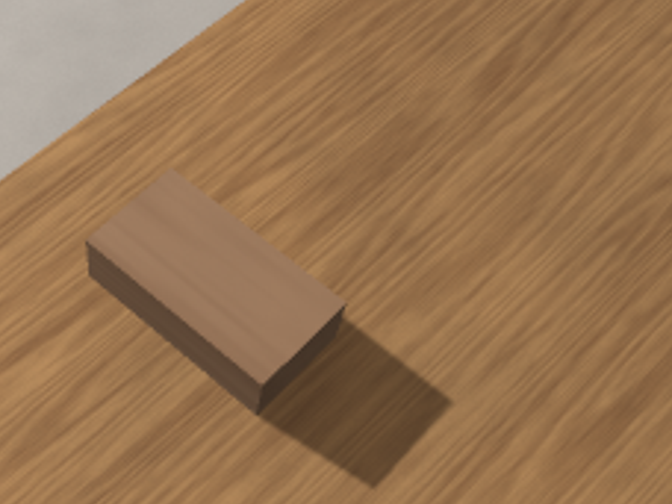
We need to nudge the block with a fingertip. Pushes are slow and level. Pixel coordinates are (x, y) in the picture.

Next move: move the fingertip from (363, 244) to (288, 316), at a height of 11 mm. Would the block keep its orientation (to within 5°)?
No.
